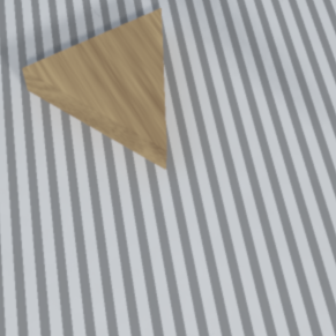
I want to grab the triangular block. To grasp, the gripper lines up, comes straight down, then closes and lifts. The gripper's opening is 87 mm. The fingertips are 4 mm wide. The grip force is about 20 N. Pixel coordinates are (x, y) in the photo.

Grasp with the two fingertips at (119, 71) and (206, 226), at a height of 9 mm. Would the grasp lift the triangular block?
No
